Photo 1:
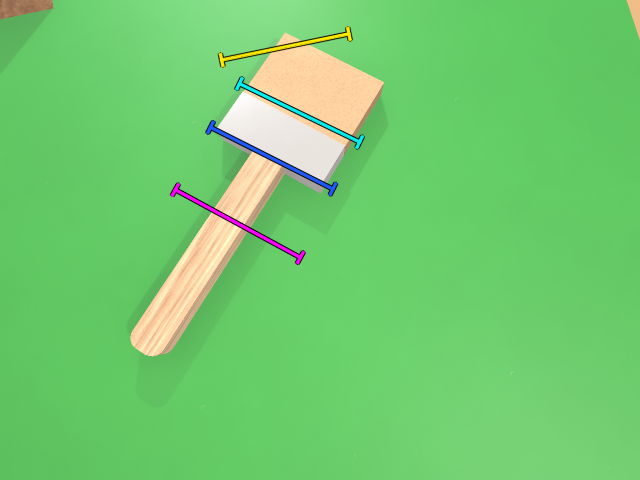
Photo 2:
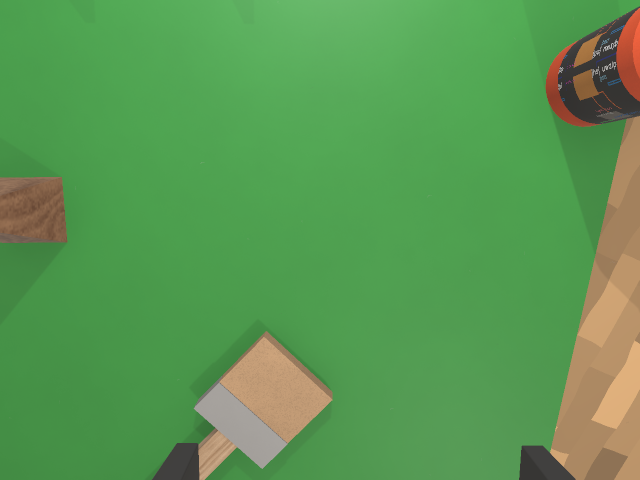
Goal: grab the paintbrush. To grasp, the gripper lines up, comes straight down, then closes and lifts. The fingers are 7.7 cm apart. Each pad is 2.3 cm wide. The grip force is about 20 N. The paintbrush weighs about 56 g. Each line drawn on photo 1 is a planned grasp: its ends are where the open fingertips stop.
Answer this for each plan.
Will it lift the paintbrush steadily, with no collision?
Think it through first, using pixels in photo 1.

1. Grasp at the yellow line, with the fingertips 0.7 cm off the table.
Open fingertips: (221, 60) and (348, 33)
Way in: clear.
The fingers overlap it by 0.5 cm from their tips.
They meet a corner or a slope.
That's too steep for friction to hold.
Answer: No
